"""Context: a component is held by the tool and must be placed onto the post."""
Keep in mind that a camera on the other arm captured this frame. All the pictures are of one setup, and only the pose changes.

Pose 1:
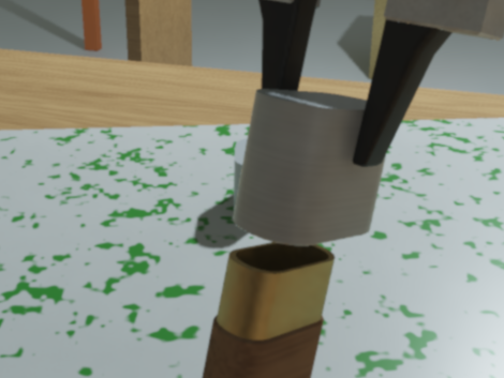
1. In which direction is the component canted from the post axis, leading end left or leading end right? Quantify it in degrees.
1° right
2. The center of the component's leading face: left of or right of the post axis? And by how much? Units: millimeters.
3 mm right
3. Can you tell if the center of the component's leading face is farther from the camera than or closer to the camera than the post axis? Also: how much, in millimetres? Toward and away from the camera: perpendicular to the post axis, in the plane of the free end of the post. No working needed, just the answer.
2 mm closer

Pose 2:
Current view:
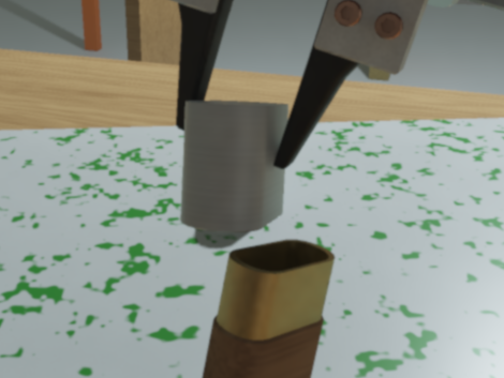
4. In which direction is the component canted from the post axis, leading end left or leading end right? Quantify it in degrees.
8° right
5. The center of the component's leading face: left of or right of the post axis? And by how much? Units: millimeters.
12 mm left
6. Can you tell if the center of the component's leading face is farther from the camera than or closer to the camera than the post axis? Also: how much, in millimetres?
11 mm farther

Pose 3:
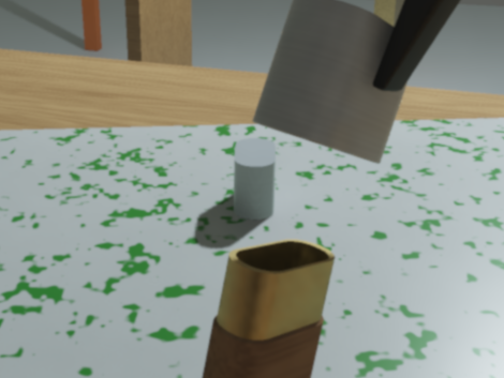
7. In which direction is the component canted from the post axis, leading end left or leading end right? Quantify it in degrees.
7° left
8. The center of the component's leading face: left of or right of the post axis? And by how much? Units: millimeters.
2 mm right
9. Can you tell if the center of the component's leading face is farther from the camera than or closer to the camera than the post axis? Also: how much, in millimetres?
1 mm farther

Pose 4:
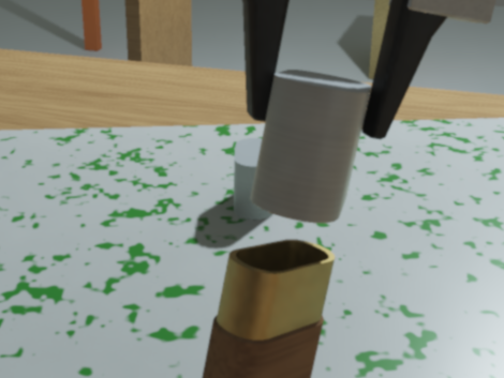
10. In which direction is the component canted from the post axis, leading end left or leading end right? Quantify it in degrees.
0°
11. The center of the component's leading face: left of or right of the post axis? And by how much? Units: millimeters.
1 mm right
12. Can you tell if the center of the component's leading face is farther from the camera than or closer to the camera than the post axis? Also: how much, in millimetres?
6 mm farther

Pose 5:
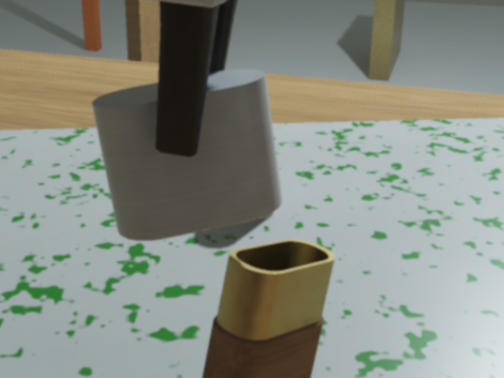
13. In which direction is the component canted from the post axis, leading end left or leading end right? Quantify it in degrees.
18° right
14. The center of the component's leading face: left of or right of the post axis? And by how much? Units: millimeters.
18 mm left
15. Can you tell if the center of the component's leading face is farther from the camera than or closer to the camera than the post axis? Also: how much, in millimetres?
7 mm closer

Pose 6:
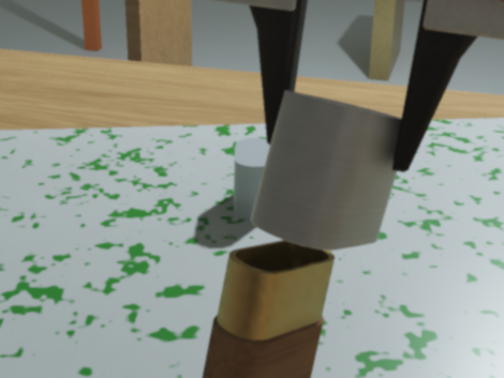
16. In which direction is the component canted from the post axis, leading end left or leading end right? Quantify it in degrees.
3° left
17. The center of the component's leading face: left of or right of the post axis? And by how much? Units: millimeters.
5 mm right
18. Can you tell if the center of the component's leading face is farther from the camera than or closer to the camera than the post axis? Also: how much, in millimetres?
3 mm closer

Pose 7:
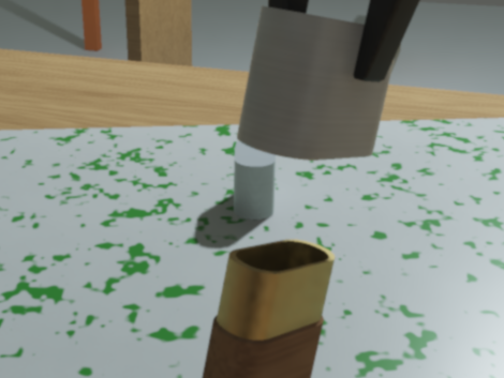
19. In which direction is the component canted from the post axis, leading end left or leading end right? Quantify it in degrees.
0°
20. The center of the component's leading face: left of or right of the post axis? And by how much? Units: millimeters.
0 mm
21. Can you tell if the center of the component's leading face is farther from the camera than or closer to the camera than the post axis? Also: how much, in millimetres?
0 mm

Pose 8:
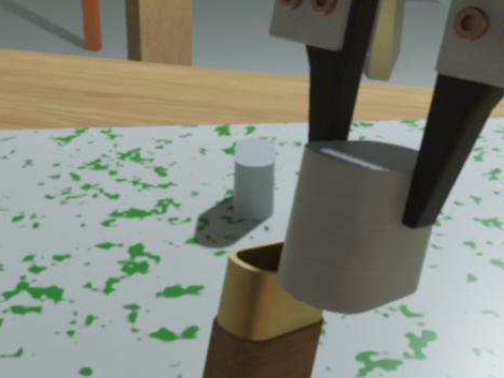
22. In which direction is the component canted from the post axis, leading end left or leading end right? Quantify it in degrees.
0°
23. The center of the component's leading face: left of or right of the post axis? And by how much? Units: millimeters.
13 mm right
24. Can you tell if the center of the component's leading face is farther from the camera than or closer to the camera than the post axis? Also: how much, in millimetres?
9 mm closer
